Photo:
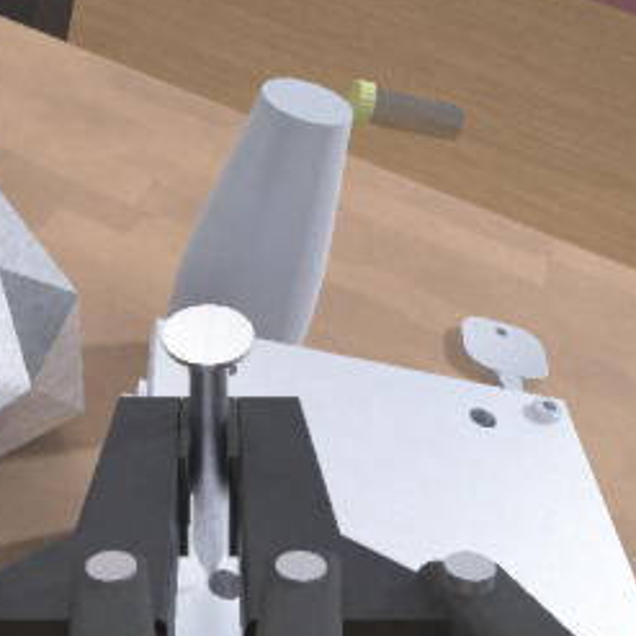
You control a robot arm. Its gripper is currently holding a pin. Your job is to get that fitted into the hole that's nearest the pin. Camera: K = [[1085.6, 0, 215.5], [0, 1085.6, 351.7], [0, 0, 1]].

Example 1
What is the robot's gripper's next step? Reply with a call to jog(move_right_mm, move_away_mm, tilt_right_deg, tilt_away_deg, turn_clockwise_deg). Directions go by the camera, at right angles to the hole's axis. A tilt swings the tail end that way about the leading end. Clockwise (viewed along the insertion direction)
jog(2.5, 1.0, 13, 8, 0)
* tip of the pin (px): [209, 577]
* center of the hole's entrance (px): [225, 584]
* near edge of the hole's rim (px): [220, 597]
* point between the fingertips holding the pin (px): [209, 444]
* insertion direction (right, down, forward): [-0.25, 0.77, 0.59]
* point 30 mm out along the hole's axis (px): [285, 431]
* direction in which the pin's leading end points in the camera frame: [0.00, 0.75, 0.66]
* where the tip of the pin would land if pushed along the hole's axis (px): [207, 582]
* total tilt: 15°
